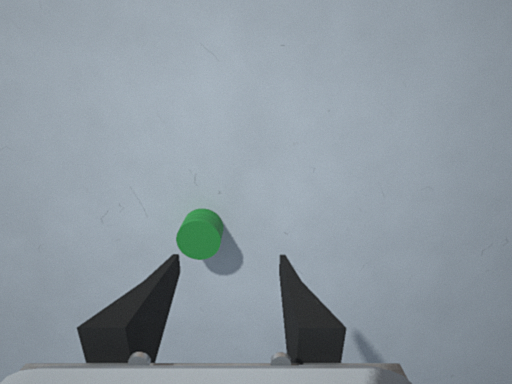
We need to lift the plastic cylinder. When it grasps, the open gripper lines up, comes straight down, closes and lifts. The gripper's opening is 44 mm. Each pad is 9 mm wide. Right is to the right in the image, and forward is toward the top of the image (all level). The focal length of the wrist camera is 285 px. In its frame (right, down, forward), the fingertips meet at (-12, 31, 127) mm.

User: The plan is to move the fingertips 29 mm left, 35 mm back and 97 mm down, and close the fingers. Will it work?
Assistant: Yes

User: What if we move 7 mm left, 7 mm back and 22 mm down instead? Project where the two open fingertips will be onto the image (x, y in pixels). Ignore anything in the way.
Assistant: (176, 250) and (261, 250)

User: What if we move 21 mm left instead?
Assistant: (132, 262) and (232, 263)
